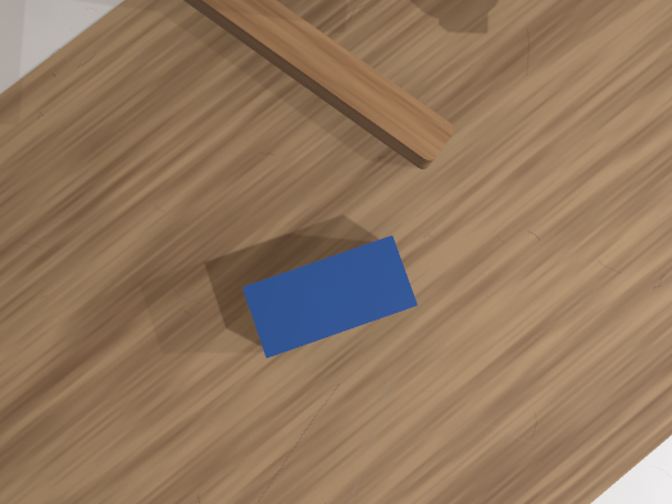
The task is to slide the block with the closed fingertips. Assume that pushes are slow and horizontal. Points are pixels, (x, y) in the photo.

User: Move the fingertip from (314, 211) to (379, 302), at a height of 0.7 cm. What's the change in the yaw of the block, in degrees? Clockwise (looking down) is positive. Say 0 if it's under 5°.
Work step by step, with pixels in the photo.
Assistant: In the photo, it goes mostly down.
The center of mass is at (329, 296).
The push's line passes right of the center of mass.
Pushing down, right of the center of mass, turns it clockwise.
Answer: 51
